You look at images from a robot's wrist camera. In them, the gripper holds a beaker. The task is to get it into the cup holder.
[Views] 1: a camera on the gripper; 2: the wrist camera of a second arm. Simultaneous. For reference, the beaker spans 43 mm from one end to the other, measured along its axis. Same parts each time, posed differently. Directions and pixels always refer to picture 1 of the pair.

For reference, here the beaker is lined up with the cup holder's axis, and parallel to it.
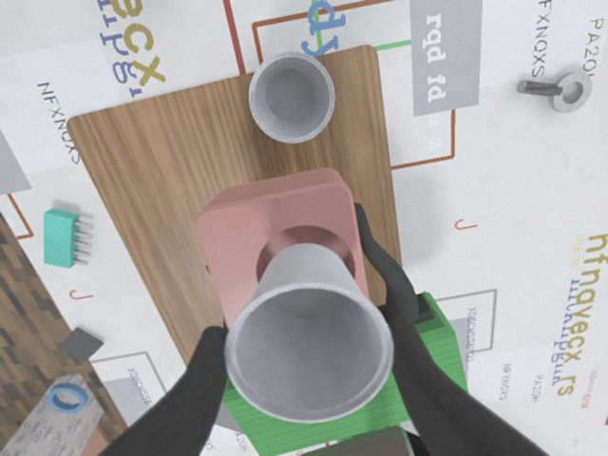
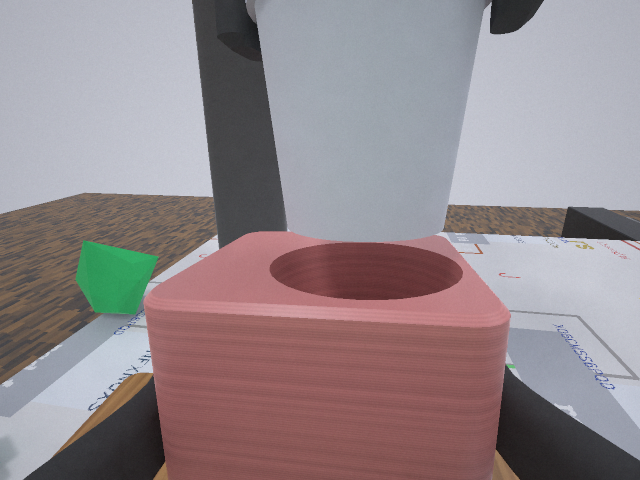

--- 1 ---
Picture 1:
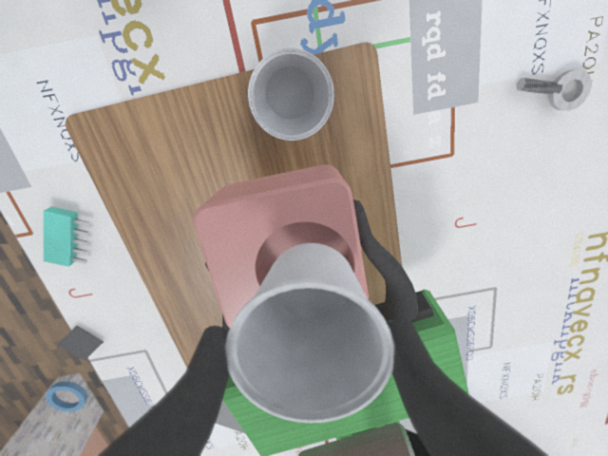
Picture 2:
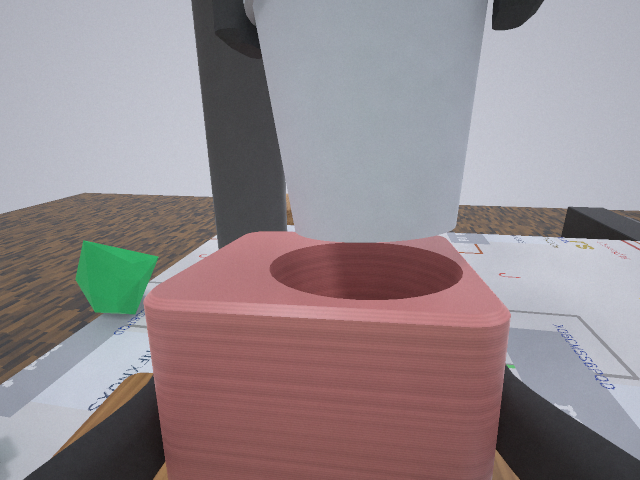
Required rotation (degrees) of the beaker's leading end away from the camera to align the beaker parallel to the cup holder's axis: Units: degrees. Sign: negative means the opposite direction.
0
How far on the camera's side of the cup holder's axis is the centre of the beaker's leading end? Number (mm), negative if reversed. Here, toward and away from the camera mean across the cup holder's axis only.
-1.4
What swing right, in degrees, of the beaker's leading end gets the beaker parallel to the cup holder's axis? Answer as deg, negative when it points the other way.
-3
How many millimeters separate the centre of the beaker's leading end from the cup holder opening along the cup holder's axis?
9.2 mm
